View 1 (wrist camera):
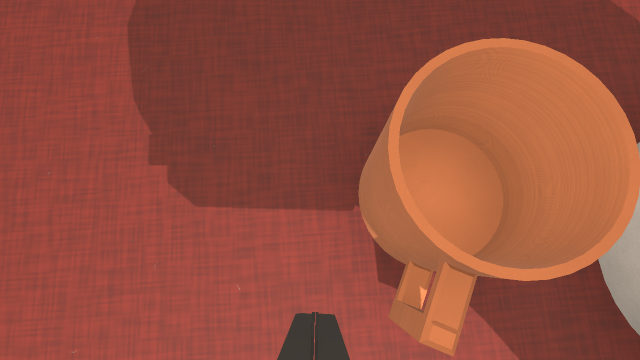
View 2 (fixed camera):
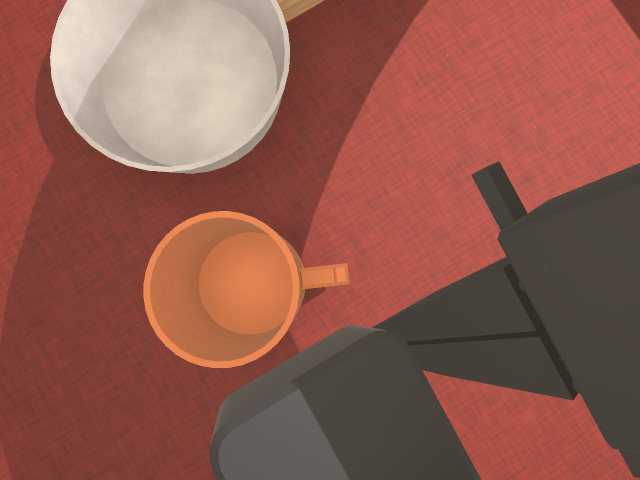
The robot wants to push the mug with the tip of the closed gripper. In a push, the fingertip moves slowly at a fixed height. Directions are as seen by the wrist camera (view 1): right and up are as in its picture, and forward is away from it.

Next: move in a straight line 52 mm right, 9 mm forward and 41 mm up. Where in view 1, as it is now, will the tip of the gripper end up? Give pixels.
[455, 201]

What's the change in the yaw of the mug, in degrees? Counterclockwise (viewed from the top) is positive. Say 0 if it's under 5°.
0

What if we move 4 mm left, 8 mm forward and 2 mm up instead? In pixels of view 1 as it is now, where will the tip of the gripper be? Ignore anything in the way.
[303, 308]

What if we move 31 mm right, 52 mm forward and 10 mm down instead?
[379, 300]

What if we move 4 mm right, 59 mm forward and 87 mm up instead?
[325, 102]

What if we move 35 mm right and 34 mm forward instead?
[396, 290]

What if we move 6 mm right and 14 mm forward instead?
[332, 307]

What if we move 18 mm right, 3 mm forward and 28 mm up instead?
[366, 238]

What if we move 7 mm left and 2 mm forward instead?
[295, 319]
